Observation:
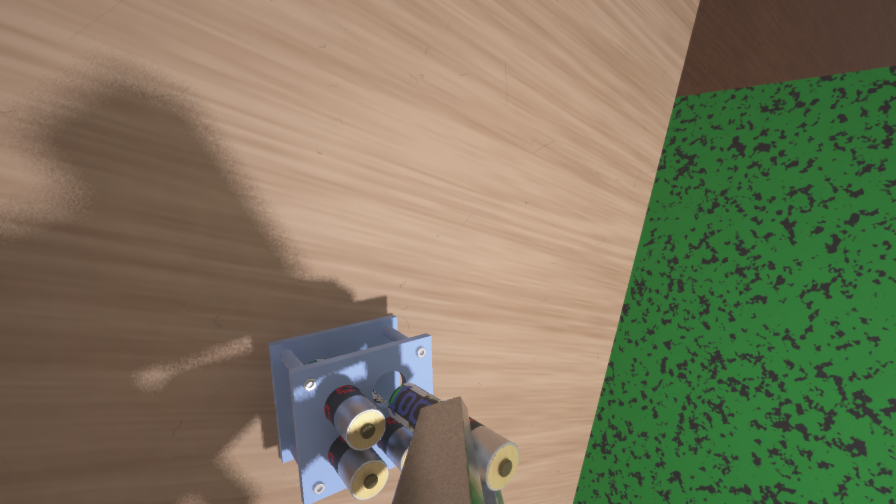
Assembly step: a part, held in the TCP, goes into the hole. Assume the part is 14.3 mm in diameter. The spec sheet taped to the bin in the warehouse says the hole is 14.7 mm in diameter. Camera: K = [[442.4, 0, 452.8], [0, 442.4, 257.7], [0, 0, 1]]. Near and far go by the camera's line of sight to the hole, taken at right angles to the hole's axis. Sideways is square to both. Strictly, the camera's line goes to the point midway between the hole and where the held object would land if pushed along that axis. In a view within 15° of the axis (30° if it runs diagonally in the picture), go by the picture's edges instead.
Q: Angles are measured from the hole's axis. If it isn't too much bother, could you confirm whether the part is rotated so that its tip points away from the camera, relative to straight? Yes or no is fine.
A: No
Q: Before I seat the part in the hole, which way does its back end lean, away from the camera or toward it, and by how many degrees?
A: Away from the camera, by 4 degrees.
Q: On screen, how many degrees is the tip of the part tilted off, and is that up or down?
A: 5°, down
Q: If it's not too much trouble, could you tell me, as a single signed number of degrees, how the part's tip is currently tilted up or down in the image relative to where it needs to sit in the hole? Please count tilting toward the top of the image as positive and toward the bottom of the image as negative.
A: -5°
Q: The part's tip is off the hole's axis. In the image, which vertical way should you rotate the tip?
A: Up
